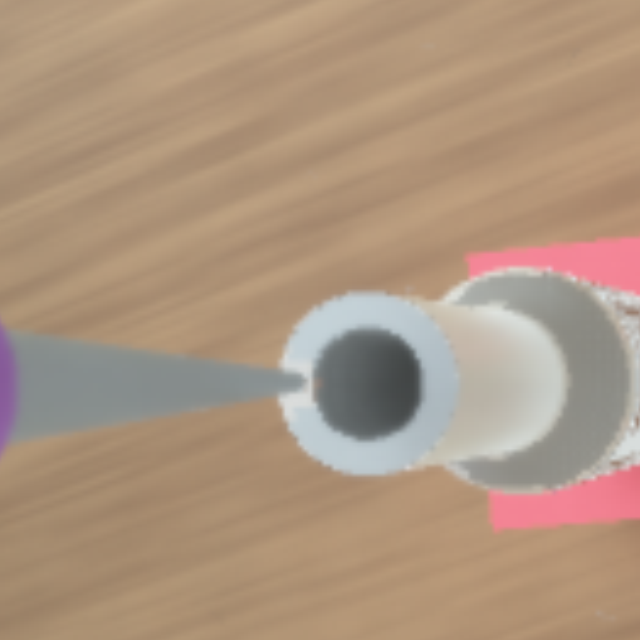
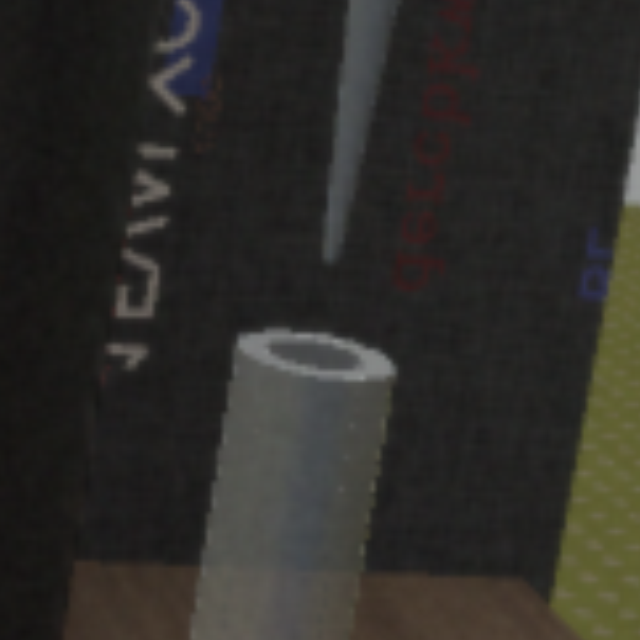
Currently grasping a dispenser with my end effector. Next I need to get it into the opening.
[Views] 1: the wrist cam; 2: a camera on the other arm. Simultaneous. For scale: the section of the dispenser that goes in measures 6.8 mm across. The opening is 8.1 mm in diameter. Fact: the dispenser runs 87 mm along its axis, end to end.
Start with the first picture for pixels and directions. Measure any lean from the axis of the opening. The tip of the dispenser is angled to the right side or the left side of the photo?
It is angled to the right side.
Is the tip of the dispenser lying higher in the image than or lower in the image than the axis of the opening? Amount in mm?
0.2 mm higher
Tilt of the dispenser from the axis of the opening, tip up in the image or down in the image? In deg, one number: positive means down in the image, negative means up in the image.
0
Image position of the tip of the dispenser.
(297, 382)
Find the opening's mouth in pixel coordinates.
(367, 384)
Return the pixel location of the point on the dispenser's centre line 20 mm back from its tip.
(170, 384)
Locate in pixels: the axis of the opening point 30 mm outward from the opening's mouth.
(247, 386)
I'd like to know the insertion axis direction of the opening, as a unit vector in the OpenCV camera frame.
[0.26, 0.00, 0.97]
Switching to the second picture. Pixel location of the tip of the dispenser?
(330, 258)
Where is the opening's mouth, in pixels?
(316, 355)
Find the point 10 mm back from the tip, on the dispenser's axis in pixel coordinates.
(350, 140)
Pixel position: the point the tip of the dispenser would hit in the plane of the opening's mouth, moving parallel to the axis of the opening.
(313, 363)
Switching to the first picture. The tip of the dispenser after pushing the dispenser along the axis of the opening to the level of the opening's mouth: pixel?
(329, 381)
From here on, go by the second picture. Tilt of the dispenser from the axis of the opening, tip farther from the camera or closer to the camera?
farther
